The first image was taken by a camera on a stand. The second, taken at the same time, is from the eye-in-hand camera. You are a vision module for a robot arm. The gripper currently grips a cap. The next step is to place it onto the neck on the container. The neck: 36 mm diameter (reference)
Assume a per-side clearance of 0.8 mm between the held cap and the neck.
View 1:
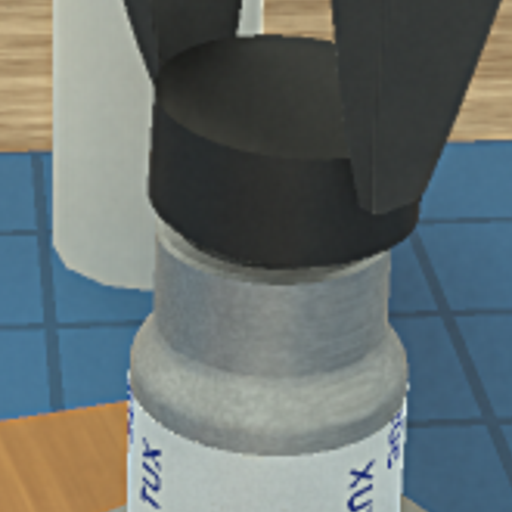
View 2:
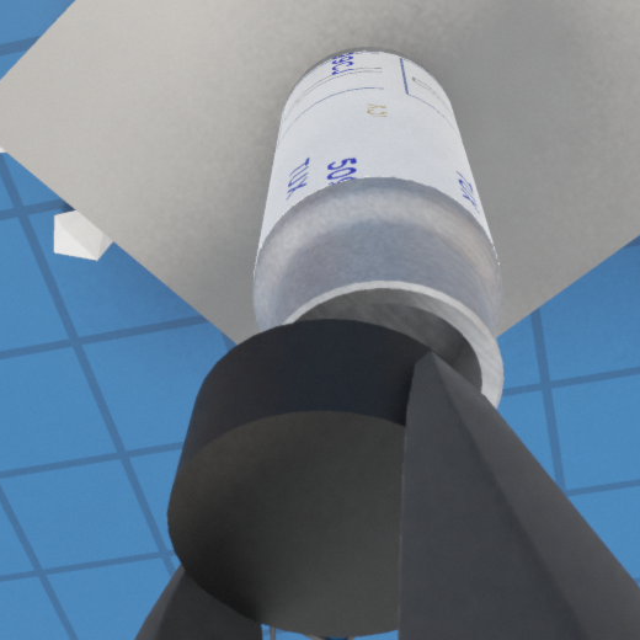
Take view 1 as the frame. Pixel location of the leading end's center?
[283, 197]

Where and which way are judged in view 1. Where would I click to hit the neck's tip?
[273, 222]

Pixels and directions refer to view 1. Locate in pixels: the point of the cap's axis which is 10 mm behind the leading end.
[288, 137]

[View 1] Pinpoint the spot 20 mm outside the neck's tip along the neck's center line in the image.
[278, 102]

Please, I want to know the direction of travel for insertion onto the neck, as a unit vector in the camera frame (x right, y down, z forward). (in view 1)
[-0.02, 0.95, 0.32]

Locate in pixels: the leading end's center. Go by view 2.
[335, 432]

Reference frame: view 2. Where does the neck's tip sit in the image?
[382, 386]

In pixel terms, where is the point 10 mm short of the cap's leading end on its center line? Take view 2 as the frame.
[331, 488]

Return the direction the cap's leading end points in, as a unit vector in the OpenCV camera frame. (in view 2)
[0.05, -0.47, 0.88]

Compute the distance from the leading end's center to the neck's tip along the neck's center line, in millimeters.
7.8

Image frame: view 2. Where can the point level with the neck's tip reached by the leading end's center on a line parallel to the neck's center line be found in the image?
[336, 395]

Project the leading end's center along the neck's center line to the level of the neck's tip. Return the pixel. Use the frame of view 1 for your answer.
[281, 244]

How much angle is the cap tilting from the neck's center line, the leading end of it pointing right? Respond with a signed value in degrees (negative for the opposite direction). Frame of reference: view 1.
-3

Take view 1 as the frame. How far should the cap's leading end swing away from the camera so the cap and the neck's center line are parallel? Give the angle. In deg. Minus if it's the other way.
-2

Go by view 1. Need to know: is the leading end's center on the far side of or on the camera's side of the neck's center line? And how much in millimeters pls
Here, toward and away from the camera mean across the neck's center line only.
7.0 mm to the camera's side

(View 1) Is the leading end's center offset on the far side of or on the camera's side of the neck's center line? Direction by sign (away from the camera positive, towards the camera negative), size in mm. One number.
-7.0
